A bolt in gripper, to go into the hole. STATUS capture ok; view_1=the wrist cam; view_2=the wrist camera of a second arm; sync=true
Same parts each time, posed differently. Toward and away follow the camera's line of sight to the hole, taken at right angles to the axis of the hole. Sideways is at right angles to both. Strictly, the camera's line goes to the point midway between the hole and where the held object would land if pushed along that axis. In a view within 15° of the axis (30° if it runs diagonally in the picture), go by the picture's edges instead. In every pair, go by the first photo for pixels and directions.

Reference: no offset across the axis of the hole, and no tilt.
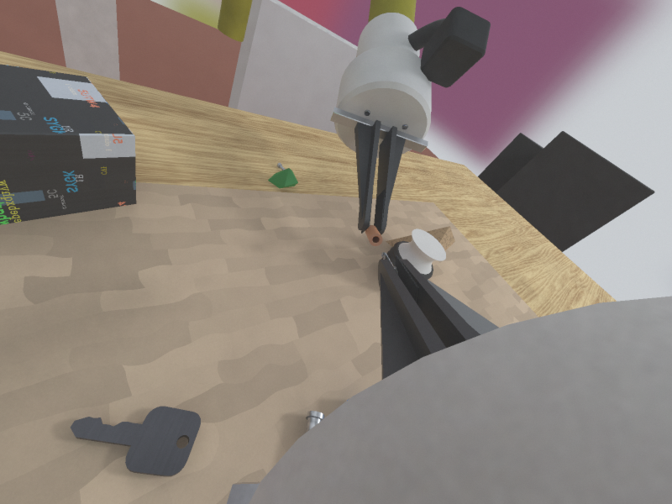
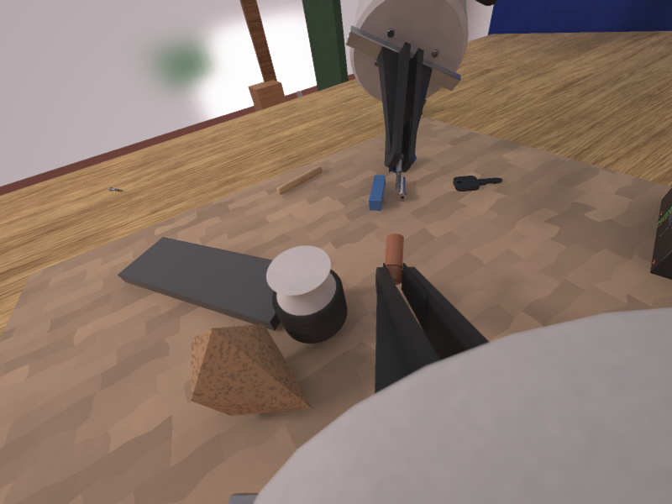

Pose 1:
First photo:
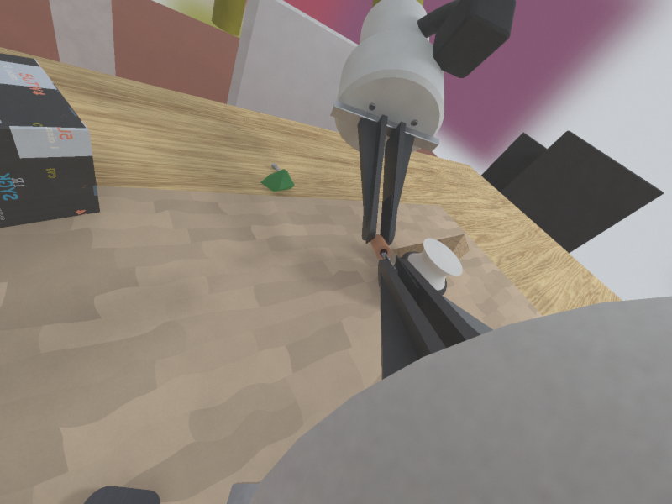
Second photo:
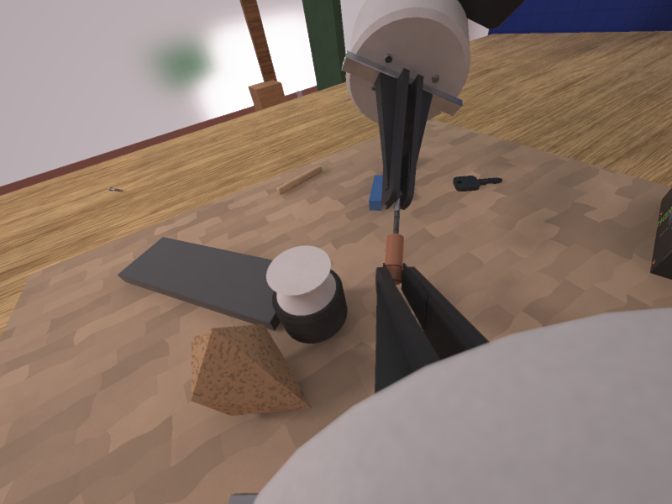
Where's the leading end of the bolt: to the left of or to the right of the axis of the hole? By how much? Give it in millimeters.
0.2 mm left
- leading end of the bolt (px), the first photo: (383, 254)
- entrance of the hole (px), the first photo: (383, 253)
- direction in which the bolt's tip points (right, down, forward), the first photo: [-0.02, -0.32, 0.95]

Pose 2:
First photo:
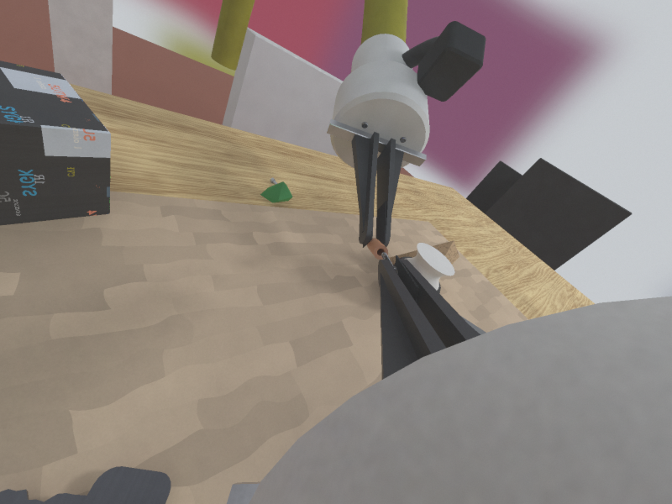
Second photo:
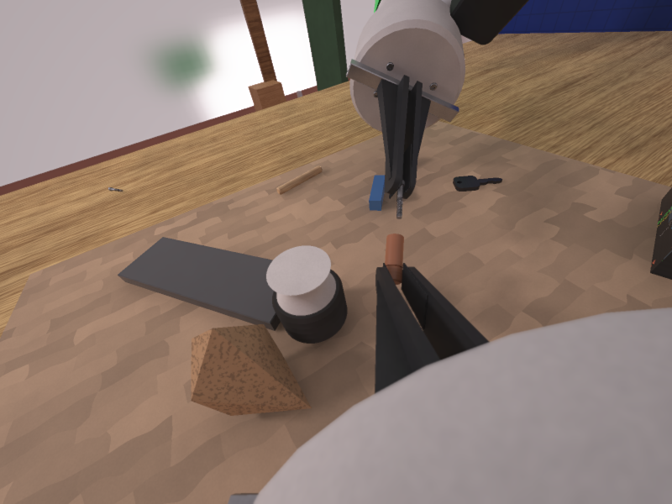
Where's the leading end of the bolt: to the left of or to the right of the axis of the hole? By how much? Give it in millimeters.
0.8 mm left
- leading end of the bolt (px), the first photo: (383, 254)
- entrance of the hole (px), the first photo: (380, 252)
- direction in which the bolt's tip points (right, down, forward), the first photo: [-0.02, -0.32, 0.95]

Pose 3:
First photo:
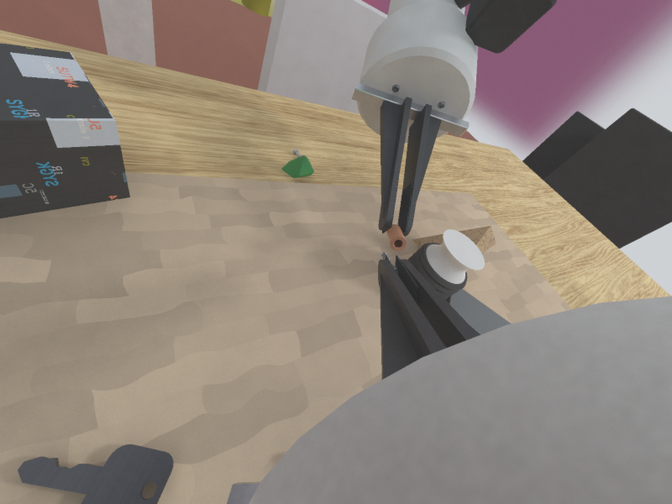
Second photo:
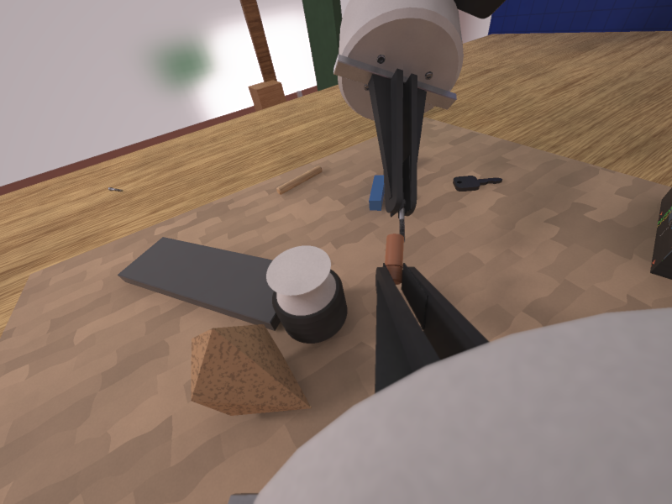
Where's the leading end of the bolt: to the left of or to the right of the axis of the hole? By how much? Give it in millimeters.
8.8 mm left
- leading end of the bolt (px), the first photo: (383, 254)
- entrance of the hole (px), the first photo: (398, 244)
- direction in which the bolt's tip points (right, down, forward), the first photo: [-0.02, -0.32, 0.95]
